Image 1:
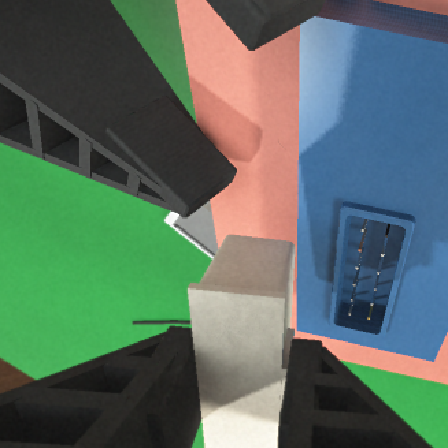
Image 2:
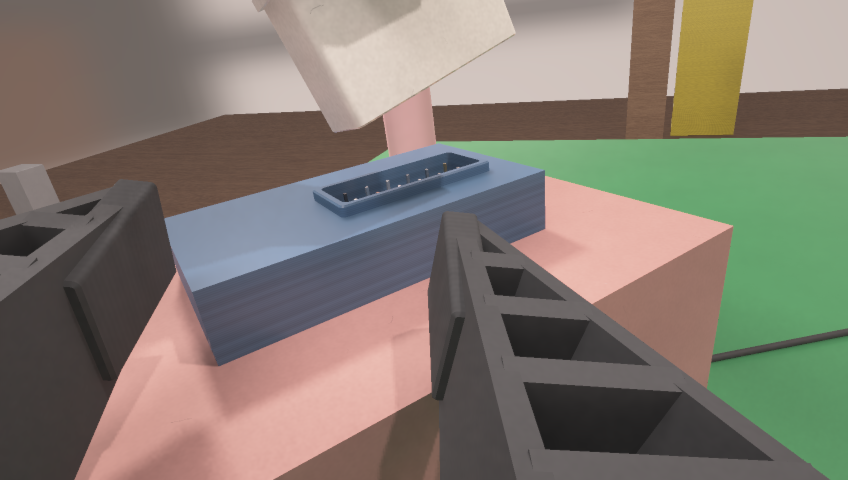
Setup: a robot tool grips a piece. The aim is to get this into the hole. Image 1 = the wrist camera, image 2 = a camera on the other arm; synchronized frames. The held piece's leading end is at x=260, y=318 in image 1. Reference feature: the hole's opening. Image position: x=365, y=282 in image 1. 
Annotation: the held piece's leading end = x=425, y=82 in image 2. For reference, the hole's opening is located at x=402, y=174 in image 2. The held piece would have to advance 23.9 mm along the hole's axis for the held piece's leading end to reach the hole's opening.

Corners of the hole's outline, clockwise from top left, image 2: x=319, y=188, x=448, y=151, x=481, y=160, x=344, y=203
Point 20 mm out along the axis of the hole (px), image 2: x=391, y=93
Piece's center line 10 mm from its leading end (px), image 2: x=402, y=32
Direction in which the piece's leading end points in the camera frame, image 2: [0.44, 0.82, 0.38]
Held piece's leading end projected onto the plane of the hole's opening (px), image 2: x=438, y=198
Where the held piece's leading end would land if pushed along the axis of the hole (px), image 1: x=289, y=254

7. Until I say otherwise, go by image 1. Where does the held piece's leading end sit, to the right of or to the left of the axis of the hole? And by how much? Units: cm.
2.16 cm left

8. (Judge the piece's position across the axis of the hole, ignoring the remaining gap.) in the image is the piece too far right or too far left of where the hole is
too far left

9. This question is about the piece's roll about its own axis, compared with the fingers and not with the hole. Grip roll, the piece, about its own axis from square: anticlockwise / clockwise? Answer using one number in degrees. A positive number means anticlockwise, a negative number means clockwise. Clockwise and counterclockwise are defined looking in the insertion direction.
0

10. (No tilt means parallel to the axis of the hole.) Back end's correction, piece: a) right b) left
b

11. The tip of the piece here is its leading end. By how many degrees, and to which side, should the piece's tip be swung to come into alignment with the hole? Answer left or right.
7 degrees, right

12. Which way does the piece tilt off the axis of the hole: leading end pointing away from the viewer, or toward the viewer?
Away

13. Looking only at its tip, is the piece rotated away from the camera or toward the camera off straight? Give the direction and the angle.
Away from the camera, 18°

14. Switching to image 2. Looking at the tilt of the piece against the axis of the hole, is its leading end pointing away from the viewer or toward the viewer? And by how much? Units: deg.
1 deg toward

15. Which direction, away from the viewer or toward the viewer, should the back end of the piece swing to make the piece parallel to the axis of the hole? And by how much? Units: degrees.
1 deg toward
